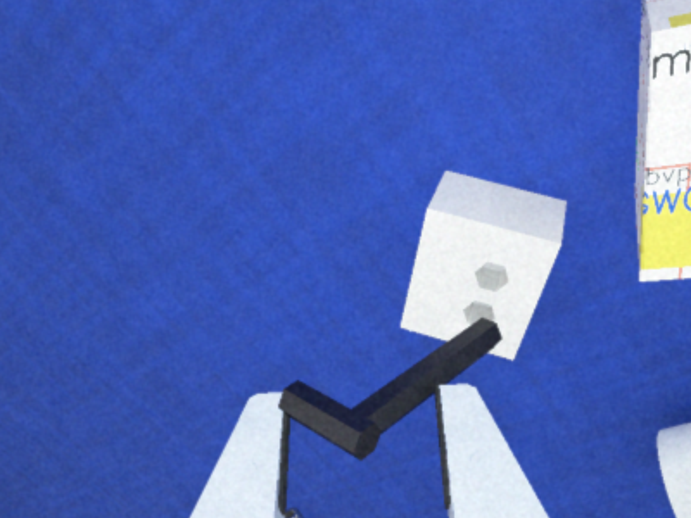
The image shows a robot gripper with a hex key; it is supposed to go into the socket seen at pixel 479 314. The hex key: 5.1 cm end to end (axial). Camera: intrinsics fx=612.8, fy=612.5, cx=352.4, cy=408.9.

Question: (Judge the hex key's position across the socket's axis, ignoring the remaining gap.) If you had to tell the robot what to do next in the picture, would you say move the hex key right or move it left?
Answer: I'd say move it left.

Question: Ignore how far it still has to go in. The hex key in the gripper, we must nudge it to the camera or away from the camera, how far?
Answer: Away from the camera, 2.1 mm.

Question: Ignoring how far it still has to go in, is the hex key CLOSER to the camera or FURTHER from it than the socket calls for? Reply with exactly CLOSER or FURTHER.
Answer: CLOSER

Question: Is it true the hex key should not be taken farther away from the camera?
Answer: No

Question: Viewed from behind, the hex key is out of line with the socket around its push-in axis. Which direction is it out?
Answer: Counterclockwise

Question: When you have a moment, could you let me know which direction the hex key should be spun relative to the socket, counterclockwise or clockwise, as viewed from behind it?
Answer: Clockwise

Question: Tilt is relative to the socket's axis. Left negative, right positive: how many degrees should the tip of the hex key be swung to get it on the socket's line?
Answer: -26°

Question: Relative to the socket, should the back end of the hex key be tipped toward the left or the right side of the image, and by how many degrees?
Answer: Toward the right side, 26 degrees

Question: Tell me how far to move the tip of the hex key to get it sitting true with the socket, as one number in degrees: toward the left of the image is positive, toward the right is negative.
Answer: 26°
